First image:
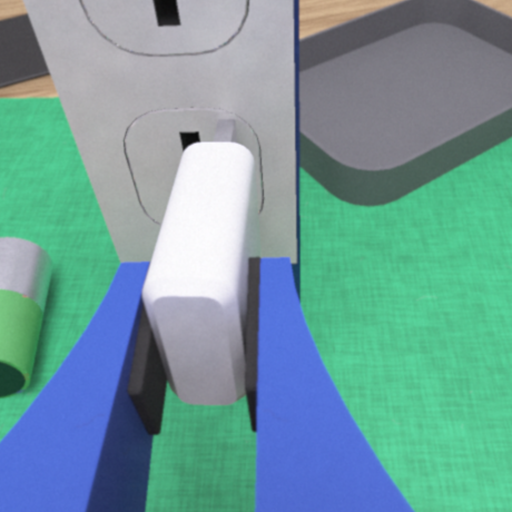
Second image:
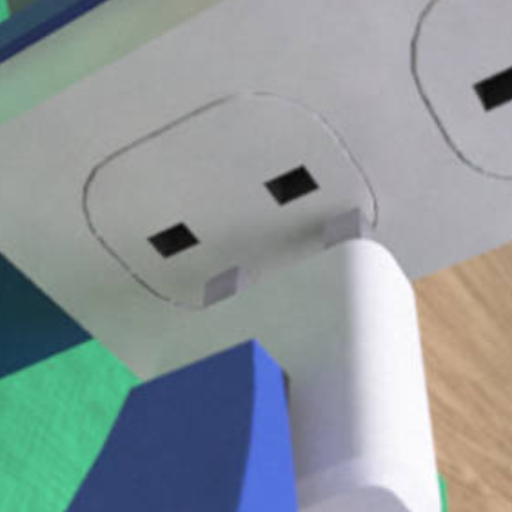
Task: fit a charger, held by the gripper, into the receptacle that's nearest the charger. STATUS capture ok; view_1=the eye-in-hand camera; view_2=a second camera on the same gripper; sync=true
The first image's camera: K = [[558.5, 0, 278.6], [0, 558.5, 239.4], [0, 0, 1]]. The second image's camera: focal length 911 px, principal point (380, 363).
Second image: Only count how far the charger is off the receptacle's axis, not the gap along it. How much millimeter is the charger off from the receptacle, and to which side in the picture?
9.3 mm to the right

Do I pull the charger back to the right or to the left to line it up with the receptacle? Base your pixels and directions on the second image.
left

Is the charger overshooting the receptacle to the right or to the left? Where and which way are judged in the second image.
right

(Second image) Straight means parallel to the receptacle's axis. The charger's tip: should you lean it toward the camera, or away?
toward

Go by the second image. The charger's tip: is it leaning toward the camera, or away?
away

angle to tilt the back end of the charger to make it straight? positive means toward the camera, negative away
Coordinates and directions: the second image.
-5°

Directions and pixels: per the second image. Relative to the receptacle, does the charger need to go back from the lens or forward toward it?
Forward toward the lens, 4.9 mm.

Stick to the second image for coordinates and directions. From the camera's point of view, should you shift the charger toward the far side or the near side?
The near side

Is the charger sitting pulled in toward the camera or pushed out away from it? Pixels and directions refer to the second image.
Pushed out away from the camera, 4.9 mm.
